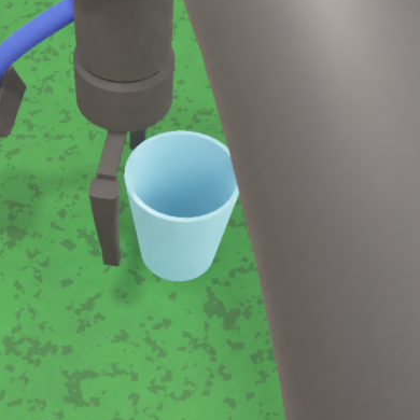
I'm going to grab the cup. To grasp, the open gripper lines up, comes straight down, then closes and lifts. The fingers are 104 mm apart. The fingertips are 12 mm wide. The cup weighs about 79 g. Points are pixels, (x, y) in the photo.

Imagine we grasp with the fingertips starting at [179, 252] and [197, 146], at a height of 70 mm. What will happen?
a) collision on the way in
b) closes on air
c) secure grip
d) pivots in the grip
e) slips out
c
